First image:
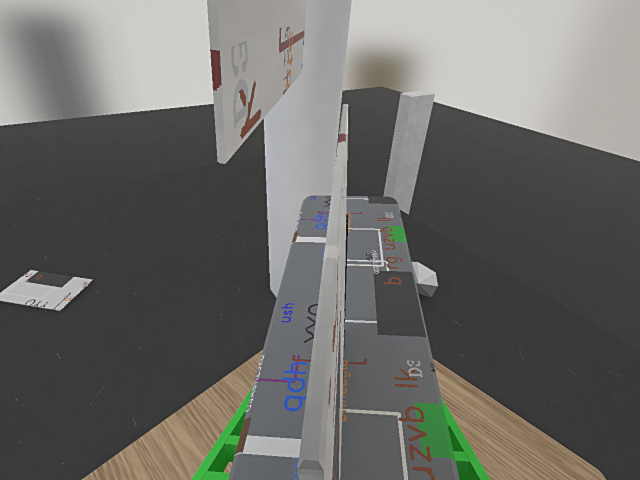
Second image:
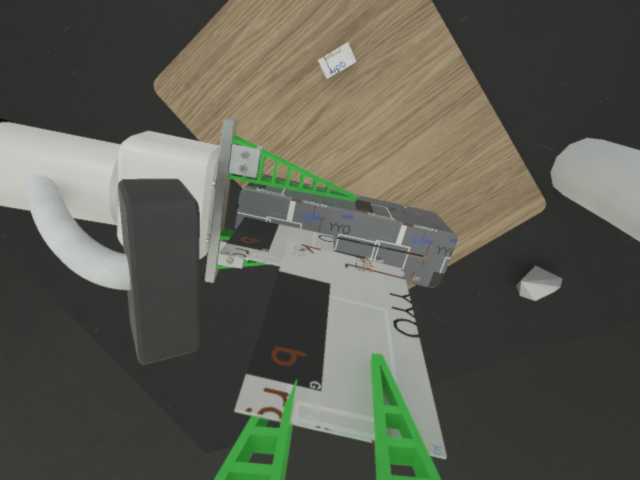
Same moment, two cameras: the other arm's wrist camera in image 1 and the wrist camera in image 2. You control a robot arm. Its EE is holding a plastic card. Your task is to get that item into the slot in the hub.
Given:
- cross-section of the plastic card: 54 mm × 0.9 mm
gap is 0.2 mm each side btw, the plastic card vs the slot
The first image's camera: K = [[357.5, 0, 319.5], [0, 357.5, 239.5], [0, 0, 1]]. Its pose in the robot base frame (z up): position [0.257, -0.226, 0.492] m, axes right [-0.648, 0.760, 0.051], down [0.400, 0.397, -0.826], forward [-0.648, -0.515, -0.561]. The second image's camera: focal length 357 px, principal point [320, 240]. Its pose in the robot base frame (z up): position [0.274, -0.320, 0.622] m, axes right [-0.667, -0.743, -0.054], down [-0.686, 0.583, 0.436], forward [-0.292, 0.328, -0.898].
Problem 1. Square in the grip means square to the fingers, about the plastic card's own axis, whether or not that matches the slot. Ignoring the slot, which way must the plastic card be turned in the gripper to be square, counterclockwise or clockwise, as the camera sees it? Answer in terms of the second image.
It must be turned counterclockwise in the gripper.
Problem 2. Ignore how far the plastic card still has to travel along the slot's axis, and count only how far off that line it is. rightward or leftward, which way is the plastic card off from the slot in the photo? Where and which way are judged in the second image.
leftward
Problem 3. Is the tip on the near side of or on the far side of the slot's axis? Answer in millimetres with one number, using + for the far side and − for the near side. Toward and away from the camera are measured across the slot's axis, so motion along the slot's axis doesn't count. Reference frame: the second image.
-23
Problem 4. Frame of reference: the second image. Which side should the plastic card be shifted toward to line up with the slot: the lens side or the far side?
the far side
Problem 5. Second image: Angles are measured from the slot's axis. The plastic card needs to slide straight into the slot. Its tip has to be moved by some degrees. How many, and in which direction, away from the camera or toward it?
6 degrees, away from the camera.
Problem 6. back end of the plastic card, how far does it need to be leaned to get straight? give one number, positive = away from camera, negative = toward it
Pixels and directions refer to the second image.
-6°
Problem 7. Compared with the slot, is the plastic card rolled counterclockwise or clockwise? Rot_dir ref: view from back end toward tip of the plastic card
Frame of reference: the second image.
clockwise
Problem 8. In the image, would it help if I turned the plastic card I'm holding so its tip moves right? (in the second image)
No
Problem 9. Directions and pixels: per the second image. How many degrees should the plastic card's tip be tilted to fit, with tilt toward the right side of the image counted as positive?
-5°
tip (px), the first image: [275, 102]
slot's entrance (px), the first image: [345, 257]
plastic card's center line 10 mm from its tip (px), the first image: [277, 34]
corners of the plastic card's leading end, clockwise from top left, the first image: [297, 74], [300, 74], [230, 160], [222, 158]
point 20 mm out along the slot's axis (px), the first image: [346, 198]
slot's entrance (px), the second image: [380, 247]
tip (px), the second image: [346, 255]
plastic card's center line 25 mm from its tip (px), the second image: [345, 287]
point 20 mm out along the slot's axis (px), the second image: [385, 261]
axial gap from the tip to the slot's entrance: 51 mm
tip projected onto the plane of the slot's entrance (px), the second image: [342, 219]
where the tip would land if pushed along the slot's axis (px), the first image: [294, 320]
